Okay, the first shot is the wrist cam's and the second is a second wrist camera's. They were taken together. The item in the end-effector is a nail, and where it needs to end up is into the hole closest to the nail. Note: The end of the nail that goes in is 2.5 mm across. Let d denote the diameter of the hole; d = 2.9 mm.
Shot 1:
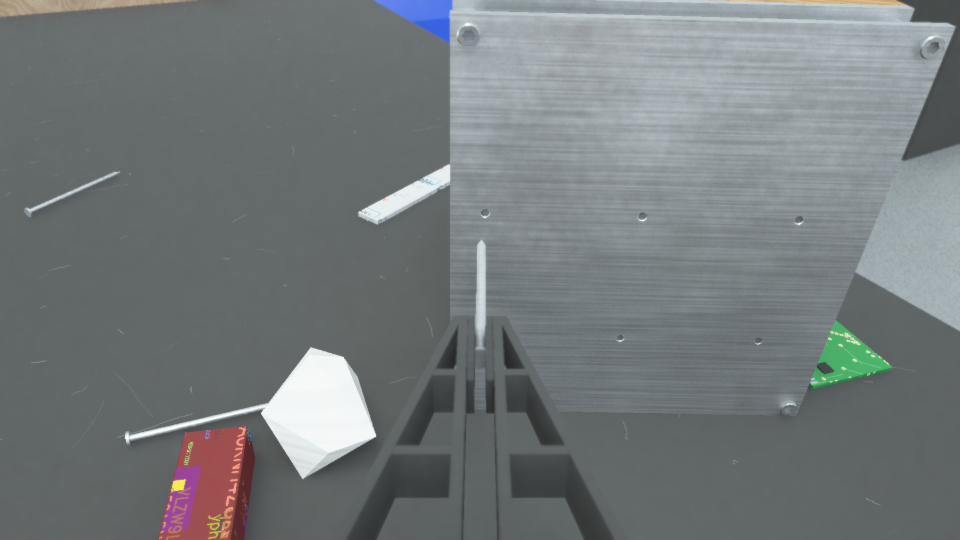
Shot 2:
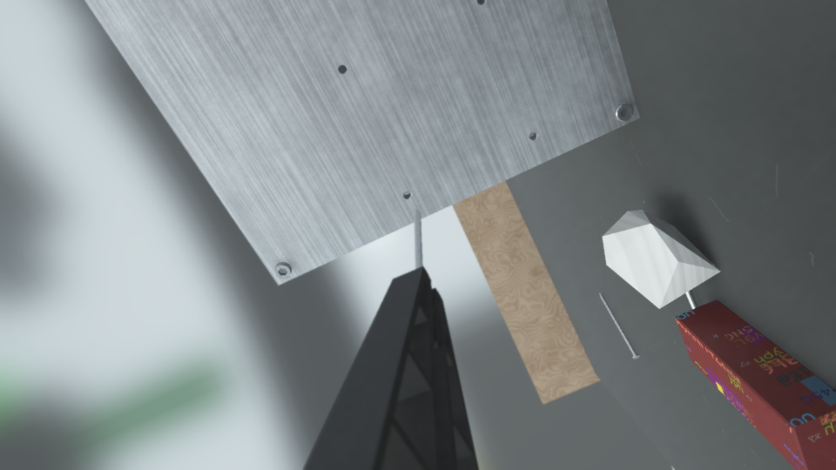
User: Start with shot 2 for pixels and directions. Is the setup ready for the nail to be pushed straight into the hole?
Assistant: Not yet. Tilt the nail's back end 5 deg right, pivoting on its tip. Move the nail 2.5 mm left and 0.6 mm towards the camera. Then guide it straight in.
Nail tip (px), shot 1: [481, 240]
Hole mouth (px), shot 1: [485, 213]
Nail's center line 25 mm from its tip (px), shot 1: [481, 278]
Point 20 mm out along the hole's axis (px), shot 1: [485, 244]
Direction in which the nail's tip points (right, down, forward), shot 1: [0.01, -0.48, 0.88]
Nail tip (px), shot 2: [417, 208]
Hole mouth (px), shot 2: [407, 195]
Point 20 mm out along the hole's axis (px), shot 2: [411, 215]
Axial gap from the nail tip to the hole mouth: 13.9 mm
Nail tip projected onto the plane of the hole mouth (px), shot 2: [413, 195]
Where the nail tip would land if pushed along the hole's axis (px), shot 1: [481, 219]
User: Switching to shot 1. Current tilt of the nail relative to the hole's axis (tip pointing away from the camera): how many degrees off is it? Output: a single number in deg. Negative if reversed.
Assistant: 5
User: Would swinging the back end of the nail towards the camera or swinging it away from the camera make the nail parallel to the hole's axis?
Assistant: Away
